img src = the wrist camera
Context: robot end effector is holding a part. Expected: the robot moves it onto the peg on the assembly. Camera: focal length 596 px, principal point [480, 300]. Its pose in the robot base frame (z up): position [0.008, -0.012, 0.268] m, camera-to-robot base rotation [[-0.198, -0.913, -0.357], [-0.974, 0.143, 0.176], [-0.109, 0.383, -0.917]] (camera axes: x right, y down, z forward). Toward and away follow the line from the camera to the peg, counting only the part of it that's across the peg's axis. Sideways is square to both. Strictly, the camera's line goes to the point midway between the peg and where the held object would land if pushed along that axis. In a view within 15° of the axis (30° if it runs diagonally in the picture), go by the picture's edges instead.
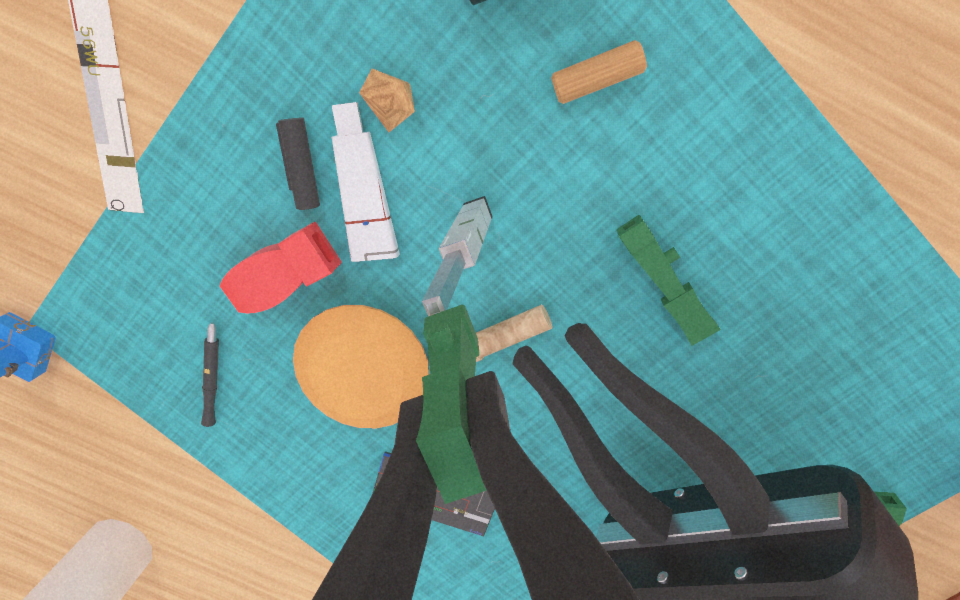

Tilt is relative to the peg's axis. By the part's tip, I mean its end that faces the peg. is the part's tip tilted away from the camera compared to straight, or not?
yes
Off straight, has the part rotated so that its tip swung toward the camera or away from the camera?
Away from the camera
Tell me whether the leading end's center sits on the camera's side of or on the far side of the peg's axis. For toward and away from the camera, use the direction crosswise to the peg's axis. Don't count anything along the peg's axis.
far side
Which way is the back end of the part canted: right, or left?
It's canted right.
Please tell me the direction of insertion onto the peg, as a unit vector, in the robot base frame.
[0.00, 0.00, -1.00]
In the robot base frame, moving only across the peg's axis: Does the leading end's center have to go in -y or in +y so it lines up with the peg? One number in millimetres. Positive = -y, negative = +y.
-4.1
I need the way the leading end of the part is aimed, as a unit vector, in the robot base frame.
[-0.01, 0.16, -0.99]
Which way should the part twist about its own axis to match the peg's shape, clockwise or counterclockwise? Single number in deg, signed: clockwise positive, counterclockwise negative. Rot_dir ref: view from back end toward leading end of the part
-0.6
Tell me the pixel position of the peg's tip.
[433, 308]
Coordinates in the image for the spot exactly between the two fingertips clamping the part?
[452, 397]
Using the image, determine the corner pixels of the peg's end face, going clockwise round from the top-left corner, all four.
[426, 305], [436, 302], [440, 311], [430, 314]
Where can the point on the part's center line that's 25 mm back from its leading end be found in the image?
[451, 368]
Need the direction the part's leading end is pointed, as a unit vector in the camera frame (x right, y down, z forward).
[-0.05, -0.34, 0.94]
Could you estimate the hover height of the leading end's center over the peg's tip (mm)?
1.2
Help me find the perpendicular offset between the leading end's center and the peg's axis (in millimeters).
7.8
